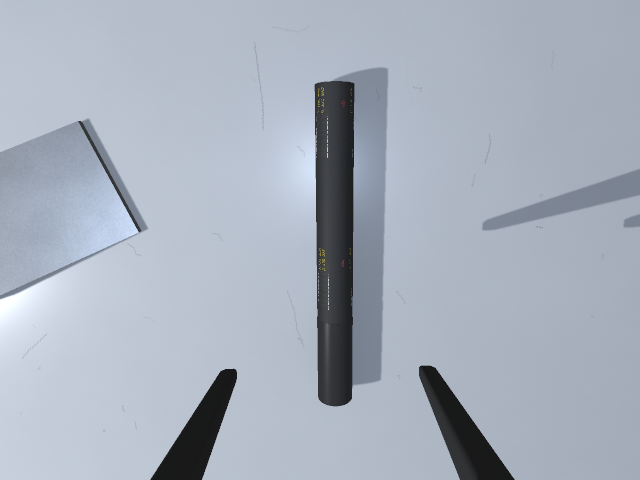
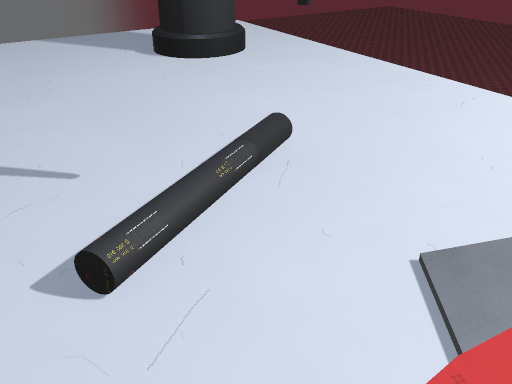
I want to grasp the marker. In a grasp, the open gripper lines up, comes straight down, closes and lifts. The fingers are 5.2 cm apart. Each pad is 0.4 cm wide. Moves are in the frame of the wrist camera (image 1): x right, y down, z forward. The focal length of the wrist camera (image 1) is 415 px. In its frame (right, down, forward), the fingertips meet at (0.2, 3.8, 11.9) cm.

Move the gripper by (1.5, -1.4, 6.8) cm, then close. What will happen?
It's held firmly, and lifts cleanly.
